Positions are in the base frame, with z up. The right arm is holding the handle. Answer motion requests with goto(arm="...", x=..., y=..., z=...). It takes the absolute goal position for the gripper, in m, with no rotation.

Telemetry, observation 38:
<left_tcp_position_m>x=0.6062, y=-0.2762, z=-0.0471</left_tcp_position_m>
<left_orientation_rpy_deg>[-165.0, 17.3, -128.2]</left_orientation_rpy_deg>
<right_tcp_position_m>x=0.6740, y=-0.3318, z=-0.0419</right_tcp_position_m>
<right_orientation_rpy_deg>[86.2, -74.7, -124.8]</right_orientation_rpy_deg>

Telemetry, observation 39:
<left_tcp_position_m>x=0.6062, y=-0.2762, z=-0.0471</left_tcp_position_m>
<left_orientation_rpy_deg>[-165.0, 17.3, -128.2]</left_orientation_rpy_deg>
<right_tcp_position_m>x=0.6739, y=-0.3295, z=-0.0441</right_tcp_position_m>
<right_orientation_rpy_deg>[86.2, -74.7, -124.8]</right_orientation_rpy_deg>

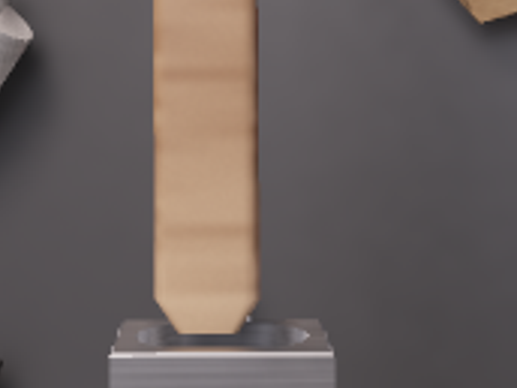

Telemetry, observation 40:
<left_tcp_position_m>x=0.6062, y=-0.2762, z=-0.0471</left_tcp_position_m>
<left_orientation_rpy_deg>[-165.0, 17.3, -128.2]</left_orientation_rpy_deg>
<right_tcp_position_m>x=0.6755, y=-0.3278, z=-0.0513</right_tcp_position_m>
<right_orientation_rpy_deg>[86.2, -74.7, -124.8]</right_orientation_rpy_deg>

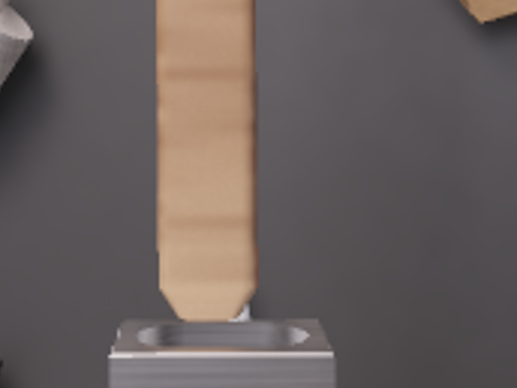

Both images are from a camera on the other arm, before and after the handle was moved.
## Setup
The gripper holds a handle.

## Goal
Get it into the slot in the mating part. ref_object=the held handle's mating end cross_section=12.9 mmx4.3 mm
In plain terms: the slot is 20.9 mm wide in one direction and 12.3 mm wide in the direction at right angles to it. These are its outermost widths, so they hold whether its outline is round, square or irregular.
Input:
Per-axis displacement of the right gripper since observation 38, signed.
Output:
x=0.0015, y=0.0040, z=-0.0094

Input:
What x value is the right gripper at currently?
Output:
0.6755 m
